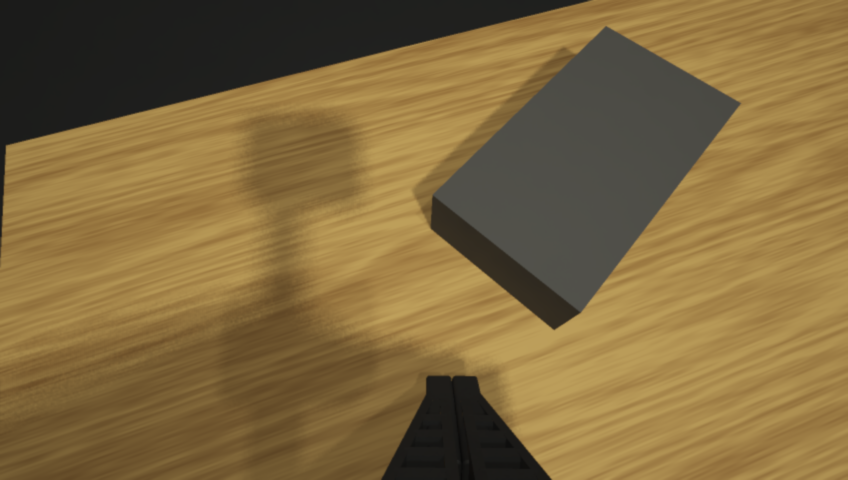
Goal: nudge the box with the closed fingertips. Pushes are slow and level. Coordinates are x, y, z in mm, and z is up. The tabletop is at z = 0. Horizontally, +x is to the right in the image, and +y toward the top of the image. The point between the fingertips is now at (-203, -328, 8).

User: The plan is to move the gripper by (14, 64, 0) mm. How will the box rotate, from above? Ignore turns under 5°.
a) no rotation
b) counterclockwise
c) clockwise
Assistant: c
